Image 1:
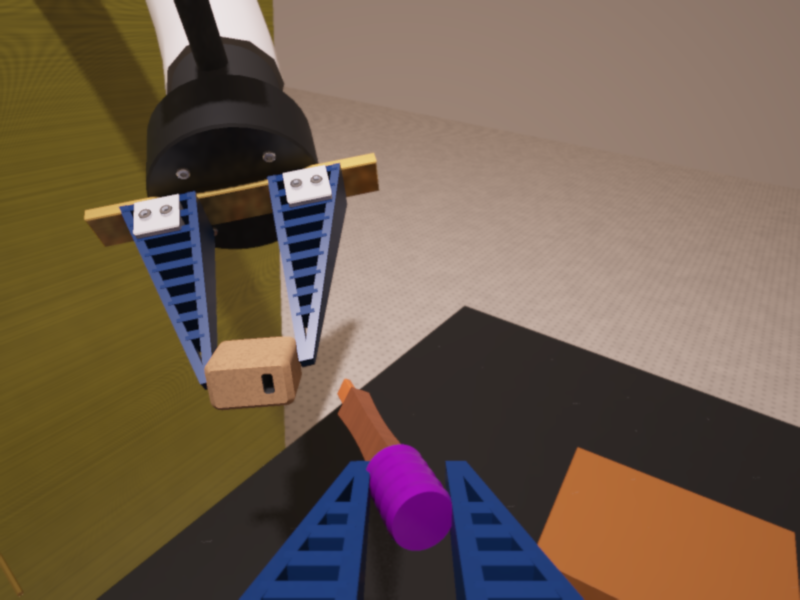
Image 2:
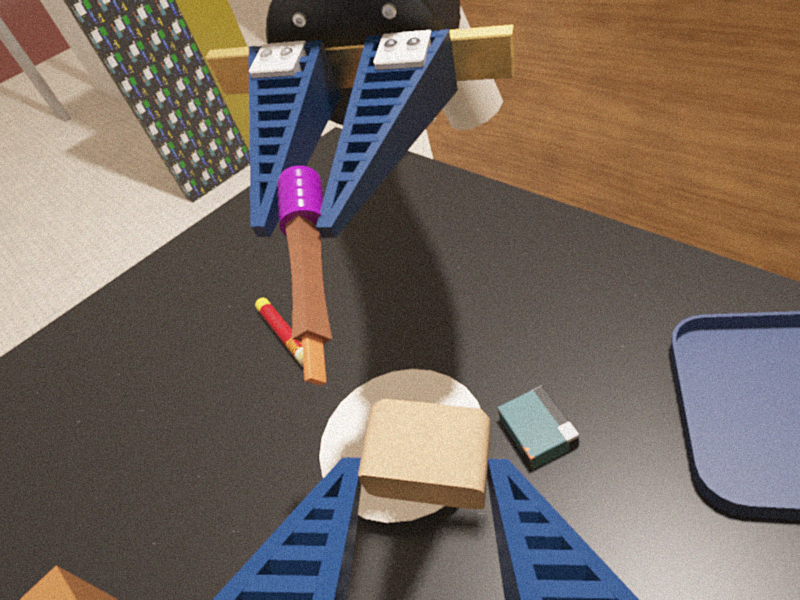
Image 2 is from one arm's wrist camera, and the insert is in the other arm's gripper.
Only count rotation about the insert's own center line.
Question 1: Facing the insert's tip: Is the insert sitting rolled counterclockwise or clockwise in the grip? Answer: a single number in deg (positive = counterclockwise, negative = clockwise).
28

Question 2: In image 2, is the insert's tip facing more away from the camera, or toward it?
toward

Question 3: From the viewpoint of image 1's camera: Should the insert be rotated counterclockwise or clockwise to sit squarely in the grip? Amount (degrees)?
counterclockwise, 28°

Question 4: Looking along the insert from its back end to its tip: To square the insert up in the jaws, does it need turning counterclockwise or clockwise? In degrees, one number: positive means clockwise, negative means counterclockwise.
-28
